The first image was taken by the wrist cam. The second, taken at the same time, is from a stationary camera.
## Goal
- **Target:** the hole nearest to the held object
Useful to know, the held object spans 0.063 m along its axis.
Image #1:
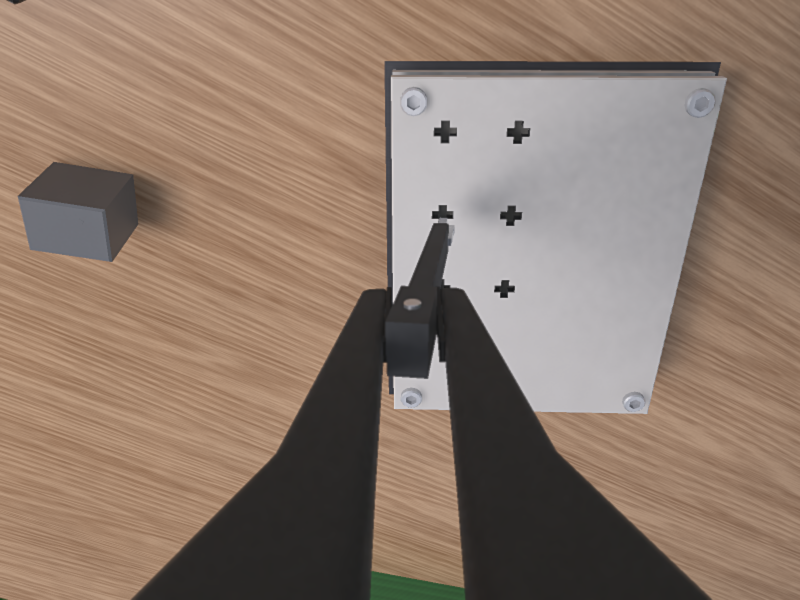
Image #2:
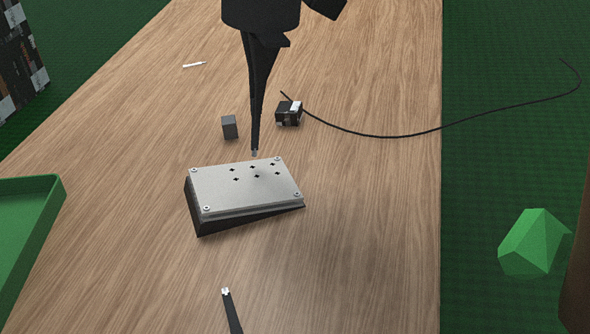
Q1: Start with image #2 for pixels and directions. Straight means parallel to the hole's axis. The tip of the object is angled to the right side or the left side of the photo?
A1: It is angled to the left side.

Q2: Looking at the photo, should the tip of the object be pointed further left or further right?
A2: It should be pointed further right.

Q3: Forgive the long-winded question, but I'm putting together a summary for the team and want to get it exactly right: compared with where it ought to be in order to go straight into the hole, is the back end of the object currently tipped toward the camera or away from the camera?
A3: Away

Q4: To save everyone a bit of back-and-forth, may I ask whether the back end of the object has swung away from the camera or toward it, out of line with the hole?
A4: Away

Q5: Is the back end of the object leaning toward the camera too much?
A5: No

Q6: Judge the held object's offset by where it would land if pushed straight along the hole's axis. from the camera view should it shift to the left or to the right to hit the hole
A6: to the left

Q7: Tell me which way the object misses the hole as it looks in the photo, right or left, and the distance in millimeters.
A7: Right, 1.7 millimeters

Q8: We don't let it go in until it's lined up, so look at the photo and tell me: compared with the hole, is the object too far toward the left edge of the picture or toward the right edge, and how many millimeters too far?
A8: Toward the right edge, 1.7 mm
